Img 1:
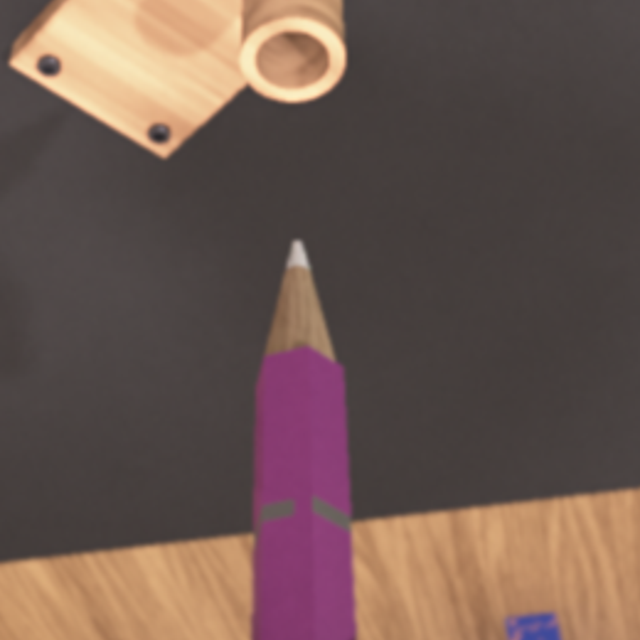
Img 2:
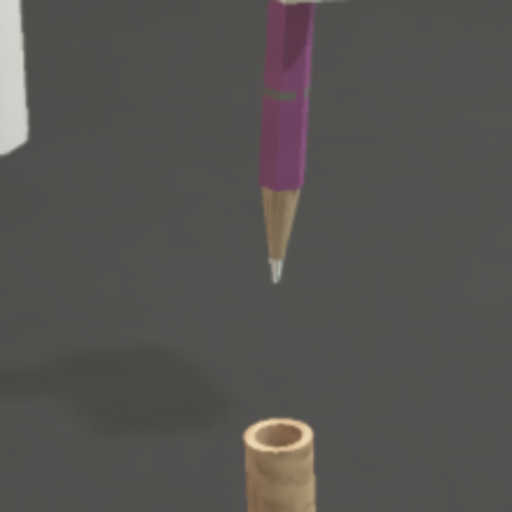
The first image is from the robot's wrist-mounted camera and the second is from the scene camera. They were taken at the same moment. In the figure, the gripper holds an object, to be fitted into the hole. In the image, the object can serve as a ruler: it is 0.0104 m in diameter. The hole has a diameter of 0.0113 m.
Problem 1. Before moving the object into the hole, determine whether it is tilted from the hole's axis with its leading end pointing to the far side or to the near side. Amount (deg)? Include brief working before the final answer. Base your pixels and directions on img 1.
If it were straight, the object would be seen about 47° from end-on
It's seen about 41° from end-on
Its back end leans 47 - 41 = 6° to the near side, so its leading end points to the far side
Final answer: Far side, 6 degrees
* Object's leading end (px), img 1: (297, 243)
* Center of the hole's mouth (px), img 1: (292, 60)
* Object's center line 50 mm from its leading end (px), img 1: (302, 577)
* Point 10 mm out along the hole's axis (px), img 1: (292, 104)
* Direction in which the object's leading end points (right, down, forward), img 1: [0.02, -0.63, 0.78]
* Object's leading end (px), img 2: (275, 282)
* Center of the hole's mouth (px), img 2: (278, 435)
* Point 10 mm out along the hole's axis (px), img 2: (276, 395)
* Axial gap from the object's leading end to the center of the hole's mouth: 38.0 mm
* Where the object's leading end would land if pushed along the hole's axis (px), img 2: (281, 435)
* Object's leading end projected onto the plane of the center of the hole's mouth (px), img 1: (295, 57)
